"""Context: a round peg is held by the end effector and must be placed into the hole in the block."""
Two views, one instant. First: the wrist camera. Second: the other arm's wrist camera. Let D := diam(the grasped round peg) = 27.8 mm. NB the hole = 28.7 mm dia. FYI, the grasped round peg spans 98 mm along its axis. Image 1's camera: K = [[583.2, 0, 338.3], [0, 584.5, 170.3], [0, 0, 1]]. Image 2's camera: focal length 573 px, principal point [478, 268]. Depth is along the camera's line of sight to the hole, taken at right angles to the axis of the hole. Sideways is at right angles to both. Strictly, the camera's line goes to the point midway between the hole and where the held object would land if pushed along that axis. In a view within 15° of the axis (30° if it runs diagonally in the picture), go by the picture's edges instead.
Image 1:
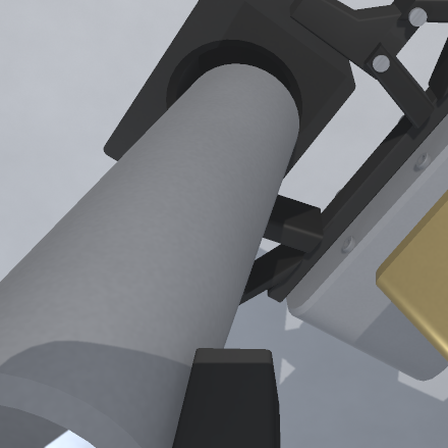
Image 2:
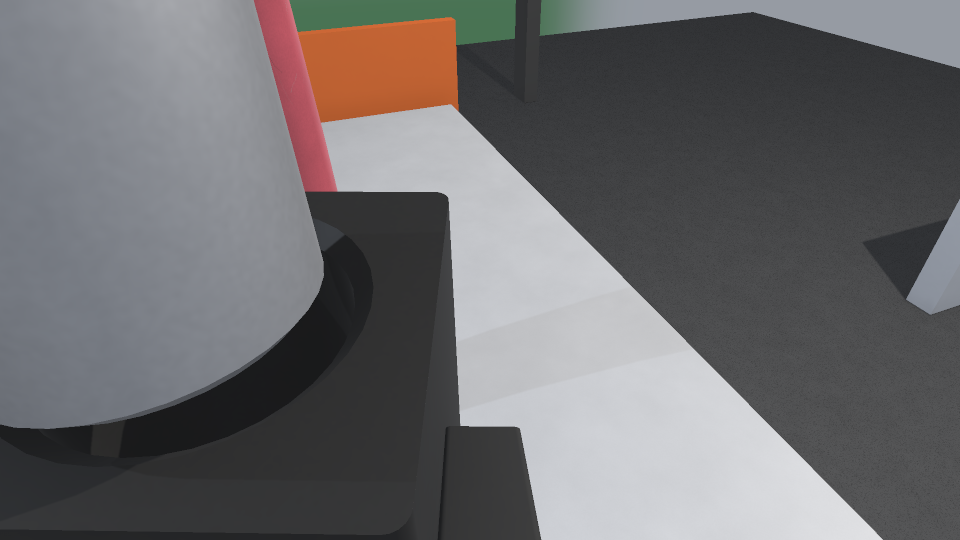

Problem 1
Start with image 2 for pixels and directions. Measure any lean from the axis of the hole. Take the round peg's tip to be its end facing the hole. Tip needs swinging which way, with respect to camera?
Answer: Away from the camera.
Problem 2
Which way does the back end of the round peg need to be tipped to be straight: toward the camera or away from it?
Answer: The back end needs to be tipped toward the camera.
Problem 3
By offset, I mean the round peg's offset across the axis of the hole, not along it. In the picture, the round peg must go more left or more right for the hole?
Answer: More right
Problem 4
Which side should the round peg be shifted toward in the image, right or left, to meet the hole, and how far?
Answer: Right, 2.4 mm
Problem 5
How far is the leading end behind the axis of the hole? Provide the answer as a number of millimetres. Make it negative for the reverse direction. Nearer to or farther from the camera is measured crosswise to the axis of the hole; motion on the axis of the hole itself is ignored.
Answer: -2.0
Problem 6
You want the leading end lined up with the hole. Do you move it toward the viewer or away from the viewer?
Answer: away
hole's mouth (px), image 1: [234, 106]
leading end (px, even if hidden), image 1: [243, 118]
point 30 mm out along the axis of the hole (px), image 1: [219, 159]
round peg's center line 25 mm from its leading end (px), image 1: [216, 161]
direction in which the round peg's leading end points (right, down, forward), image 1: [0.07, -0.44, 0.90]
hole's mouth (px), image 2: [193, 306]
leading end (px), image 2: [164, 316]
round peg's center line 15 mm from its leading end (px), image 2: [85, 149]
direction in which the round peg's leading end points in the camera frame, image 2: [0.08, 0.84, 0.54]
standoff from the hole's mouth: 1.7 mm
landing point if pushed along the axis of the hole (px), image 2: [171, 329]
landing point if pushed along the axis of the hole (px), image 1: [243, 115]
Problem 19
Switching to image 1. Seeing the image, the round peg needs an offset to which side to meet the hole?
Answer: The left
